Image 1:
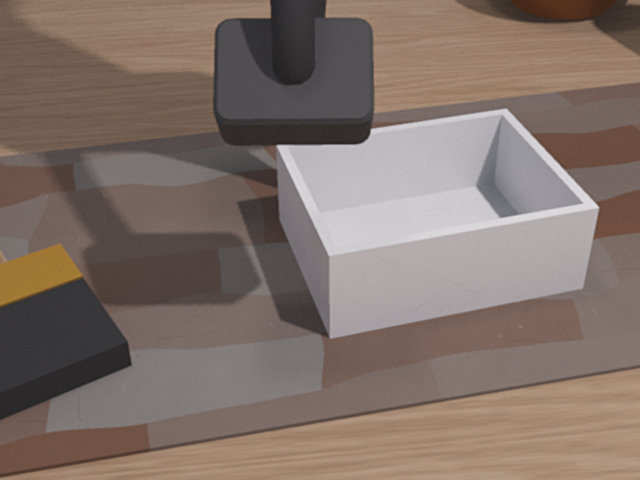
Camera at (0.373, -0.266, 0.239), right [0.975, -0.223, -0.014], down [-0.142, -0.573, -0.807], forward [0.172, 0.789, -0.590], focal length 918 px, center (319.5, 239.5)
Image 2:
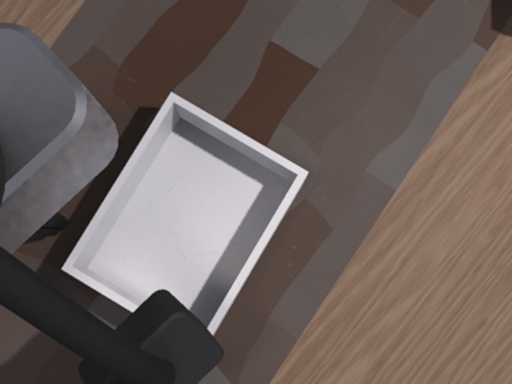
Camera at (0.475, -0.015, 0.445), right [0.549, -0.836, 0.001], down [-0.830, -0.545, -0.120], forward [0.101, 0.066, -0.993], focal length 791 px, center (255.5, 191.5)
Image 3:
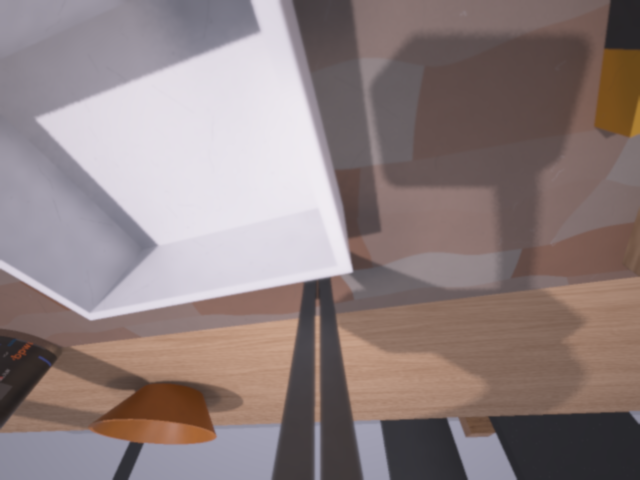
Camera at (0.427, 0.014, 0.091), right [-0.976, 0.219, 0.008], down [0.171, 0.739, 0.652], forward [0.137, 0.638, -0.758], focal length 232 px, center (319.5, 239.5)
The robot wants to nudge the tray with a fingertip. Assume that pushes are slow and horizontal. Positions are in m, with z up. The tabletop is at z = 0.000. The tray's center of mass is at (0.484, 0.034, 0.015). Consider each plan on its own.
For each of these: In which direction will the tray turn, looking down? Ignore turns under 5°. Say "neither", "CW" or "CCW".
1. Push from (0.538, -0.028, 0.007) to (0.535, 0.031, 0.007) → CCW
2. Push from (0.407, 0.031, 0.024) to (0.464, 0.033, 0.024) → neither
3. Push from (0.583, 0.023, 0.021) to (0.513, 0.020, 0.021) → CW
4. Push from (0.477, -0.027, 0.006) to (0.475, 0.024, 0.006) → CW
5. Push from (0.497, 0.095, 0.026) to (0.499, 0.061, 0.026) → CW
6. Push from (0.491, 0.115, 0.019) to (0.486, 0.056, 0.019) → neither
